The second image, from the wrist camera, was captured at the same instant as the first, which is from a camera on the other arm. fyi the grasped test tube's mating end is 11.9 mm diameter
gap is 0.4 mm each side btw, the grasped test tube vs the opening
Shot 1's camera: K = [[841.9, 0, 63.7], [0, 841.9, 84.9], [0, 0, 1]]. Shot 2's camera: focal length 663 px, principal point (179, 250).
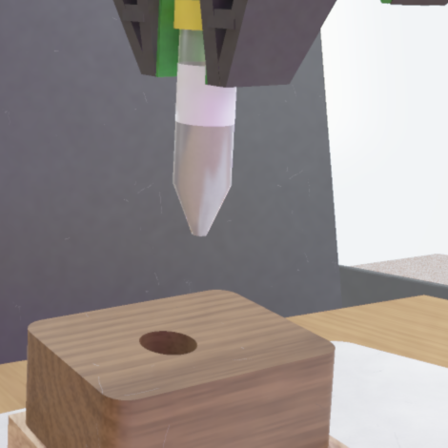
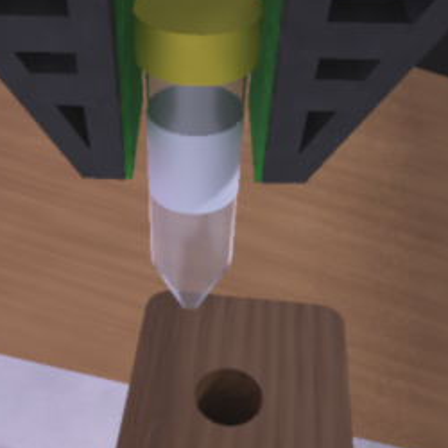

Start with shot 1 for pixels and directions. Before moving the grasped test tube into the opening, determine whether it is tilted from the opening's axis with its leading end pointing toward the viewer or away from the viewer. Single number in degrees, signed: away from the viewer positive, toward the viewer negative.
0

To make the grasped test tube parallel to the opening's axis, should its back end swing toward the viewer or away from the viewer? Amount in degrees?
0°

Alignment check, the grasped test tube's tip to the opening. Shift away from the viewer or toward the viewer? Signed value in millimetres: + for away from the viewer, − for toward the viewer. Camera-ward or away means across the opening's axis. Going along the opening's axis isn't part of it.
5.4

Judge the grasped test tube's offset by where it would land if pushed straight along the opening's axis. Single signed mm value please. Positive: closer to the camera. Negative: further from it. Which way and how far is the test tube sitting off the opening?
5.4

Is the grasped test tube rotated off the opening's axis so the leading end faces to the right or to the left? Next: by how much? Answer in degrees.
0°

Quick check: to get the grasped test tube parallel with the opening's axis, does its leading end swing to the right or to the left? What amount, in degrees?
0°

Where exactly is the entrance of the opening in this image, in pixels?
(168, 342)

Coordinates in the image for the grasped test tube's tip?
(199, 234)

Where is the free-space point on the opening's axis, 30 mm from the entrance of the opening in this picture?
(174, 209)

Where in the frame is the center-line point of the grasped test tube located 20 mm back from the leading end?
(203, 139)

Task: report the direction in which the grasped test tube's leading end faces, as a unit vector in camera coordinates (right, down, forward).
[-0.03, 0.99, 0.11]

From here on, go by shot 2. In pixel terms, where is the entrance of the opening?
(228, 396)

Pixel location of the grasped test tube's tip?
(190, 302)

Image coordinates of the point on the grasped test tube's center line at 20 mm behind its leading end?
(192, 206)

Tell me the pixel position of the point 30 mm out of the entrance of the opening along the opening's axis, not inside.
(239, 287)

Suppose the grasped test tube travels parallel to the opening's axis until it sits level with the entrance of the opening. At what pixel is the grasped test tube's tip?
(187, 396)

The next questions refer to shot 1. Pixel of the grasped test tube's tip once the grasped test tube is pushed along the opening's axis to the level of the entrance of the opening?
(193, 355)

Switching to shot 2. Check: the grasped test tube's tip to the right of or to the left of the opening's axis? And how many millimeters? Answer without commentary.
7.7 mm left

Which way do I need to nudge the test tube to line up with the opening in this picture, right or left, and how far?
Right, 7.7 mm
